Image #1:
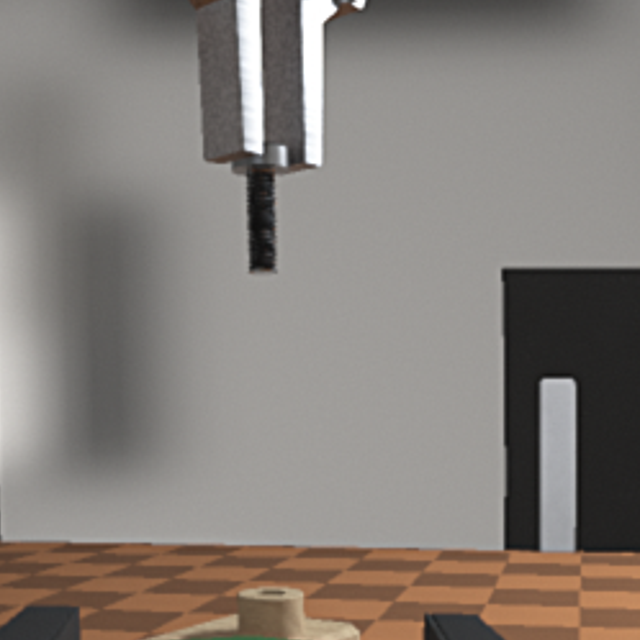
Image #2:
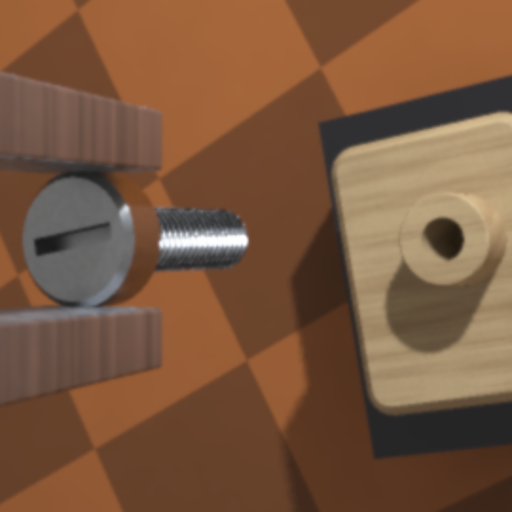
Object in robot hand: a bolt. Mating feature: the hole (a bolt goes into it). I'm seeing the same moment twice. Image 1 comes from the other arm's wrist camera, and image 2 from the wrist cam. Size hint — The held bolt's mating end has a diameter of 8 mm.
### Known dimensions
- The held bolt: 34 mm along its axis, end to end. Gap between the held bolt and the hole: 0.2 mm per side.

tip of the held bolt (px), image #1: (263, 273)
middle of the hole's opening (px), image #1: (270, 592)
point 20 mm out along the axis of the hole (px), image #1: (268, 517)
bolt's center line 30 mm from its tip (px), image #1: (260, 162)
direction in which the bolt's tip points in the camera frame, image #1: [0.02, 0.99, 0.16]
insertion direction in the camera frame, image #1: [0.02, 0.99, 0.16]
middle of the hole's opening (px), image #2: (442, 239)
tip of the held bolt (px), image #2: (222, 239)
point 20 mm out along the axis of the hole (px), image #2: (403, 239)
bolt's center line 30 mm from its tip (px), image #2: (92, 239)
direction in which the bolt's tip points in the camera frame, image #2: [0.50, 0.00, 0.86]
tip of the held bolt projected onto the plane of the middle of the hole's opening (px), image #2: (442, 239)
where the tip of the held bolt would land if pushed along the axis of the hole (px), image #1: (270, 592)
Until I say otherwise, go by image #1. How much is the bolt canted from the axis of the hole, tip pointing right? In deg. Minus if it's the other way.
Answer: 0
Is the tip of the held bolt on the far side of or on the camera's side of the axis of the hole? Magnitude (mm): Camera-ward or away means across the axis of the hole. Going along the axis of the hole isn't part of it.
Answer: 0.0 mm
